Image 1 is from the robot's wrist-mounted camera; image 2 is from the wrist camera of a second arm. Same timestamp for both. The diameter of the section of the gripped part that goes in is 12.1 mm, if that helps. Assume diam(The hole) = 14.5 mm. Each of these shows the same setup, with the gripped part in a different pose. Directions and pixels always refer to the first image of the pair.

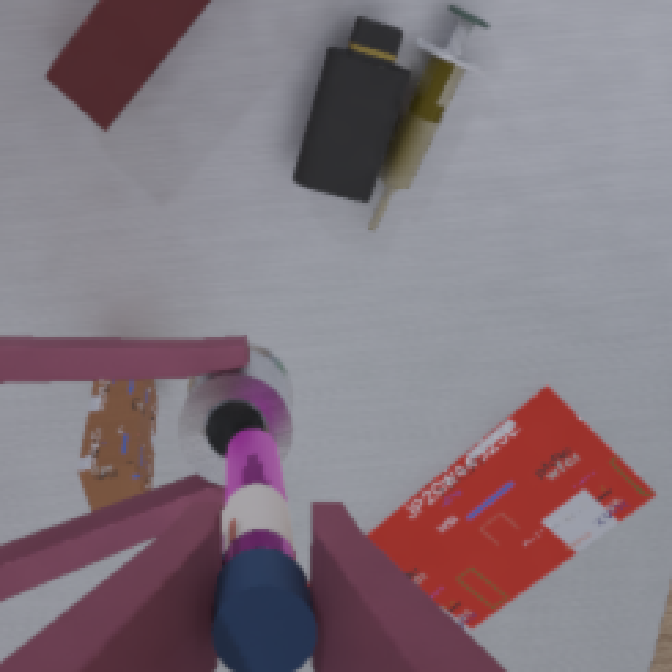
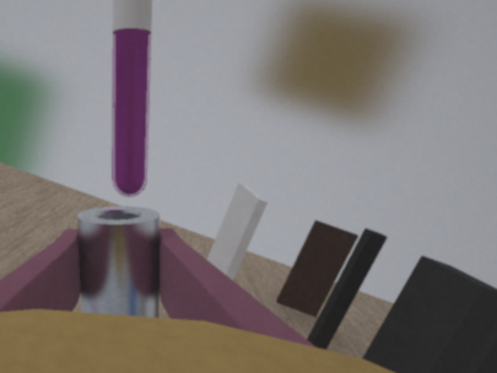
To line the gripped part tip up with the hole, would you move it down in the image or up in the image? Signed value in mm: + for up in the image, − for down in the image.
3

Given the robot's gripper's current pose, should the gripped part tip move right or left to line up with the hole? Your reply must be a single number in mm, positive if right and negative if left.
-4

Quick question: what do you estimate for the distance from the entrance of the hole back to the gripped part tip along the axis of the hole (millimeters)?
6 mm

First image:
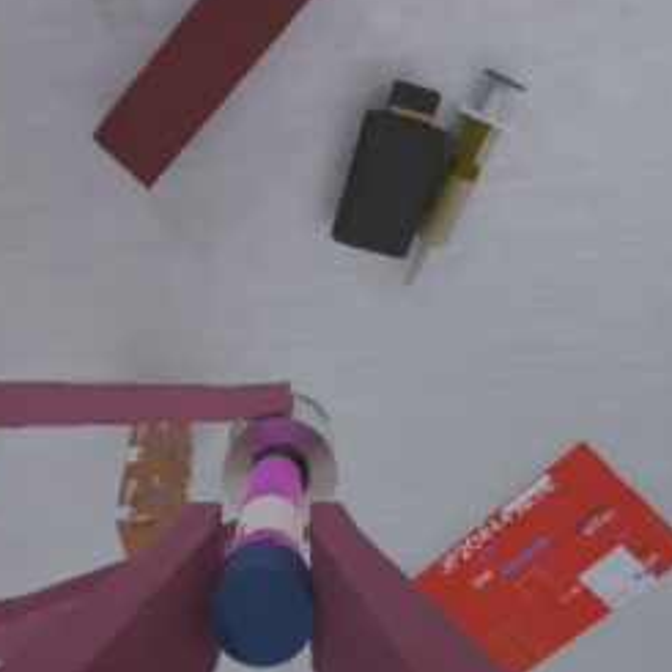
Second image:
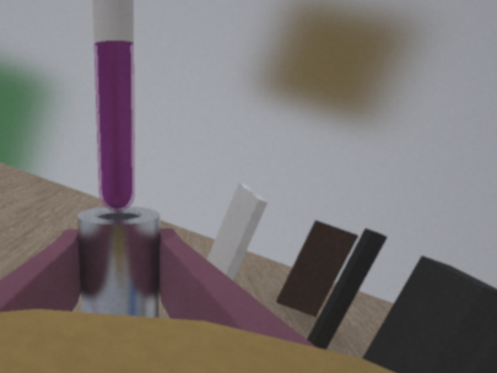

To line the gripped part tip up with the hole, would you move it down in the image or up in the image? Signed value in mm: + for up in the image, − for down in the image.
0

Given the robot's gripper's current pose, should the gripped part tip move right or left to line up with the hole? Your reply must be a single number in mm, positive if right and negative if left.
1

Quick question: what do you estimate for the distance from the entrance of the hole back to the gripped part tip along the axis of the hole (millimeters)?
1 mm

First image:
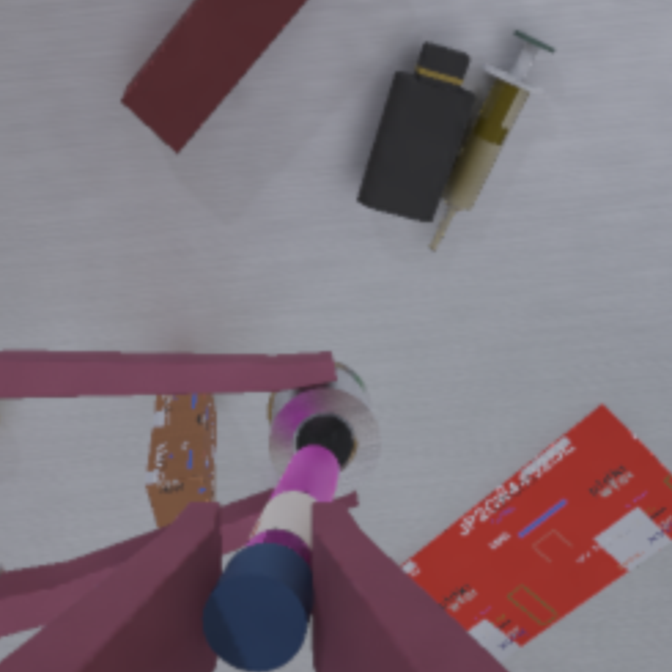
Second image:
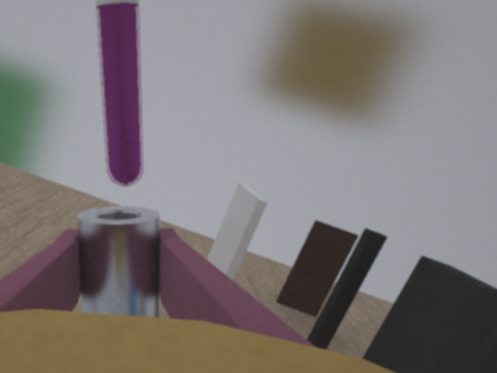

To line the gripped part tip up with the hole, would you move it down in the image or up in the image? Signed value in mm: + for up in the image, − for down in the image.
3

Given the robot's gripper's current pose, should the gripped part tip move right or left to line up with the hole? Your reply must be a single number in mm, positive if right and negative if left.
2

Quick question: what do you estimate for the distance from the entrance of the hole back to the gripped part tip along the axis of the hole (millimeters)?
10 mm
